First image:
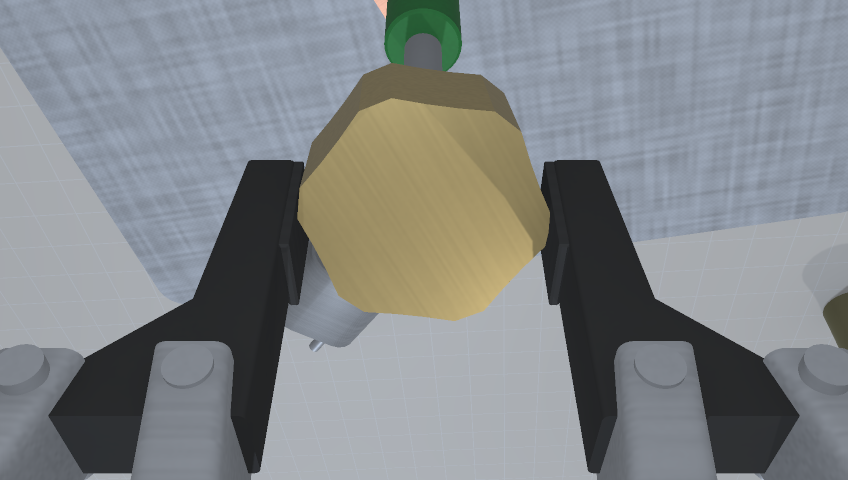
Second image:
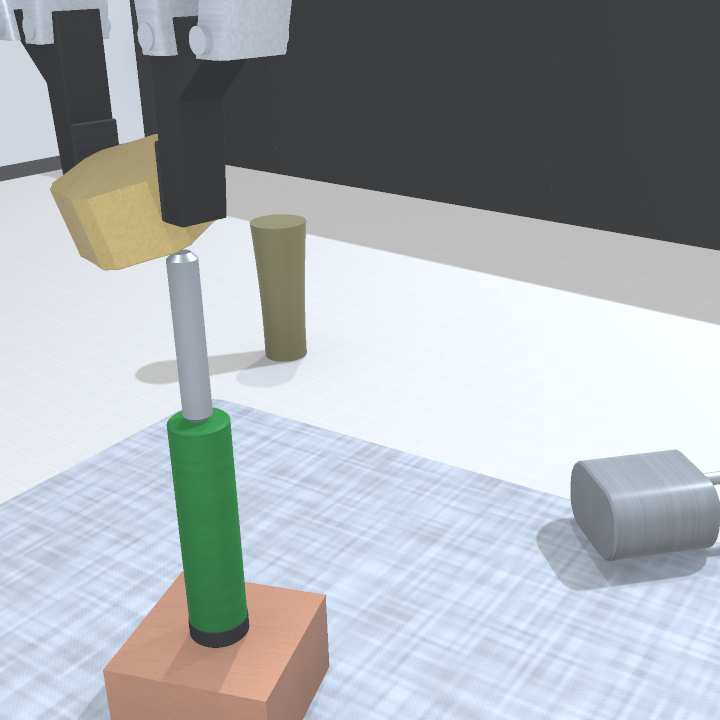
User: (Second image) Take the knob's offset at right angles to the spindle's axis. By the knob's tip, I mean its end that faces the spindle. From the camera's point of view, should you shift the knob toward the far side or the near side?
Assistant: The far side
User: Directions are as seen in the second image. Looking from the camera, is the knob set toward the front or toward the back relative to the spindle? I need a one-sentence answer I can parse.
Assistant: It is set toward the front.
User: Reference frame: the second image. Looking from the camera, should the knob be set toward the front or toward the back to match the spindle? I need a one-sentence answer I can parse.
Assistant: It should be set toward the back.
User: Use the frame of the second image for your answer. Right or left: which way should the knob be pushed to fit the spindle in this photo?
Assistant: It should be pushed to the right.
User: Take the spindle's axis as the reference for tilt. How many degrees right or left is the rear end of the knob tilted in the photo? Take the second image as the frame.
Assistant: 15° left.
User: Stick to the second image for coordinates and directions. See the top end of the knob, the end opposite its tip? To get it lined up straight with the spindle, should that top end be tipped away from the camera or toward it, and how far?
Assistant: Away from the camera, 7 degrees.
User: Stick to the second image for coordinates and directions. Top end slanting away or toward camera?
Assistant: toward
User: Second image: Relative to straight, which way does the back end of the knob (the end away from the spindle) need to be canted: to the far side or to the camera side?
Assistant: Far side
